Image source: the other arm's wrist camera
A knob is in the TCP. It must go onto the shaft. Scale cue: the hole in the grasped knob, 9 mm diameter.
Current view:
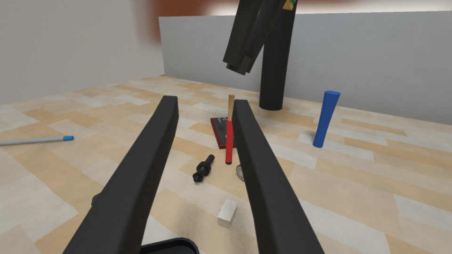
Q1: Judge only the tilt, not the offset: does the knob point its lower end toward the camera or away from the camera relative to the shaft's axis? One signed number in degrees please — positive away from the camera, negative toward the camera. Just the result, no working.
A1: -9.9

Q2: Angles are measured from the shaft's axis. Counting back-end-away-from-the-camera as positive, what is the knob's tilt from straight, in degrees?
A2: 9.9 degrees

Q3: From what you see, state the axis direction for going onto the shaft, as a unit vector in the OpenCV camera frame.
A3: [-0.03, 0.90, 0.44]

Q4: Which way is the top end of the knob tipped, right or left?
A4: It's tipped right.

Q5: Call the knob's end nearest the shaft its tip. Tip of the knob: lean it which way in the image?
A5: Right

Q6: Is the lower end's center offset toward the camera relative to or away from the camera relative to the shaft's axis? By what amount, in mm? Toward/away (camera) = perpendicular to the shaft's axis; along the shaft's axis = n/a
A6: Unclear from this view: probably between 28.0 mm toward and 6.0 mm toward. A closer look or another angle would help.

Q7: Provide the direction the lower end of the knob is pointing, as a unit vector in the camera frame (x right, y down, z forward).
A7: [-0.37, 0.89, 0.27]

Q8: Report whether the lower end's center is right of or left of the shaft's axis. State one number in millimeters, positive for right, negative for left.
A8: 3.3

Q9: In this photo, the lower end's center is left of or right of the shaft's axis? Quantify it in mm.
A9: Right, 3.3 mm

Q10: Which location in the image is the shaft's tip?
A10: (231, 94)

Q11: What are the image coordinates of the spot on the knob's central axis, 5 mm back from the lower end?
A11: (236, 68)

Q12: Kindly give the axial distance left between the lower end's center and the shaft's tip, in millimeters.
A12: 33.2 mm

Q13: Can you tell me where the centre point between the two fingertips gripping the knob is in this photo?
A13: (236, 67)

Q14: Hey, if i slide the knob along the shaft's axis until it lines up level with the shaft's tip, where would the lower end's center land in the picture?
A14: (234, 96)

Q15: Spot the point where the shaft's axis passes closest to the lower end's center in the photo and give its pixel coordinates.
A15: (232, 70)

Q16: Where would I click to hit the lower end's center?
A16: (235, 71)
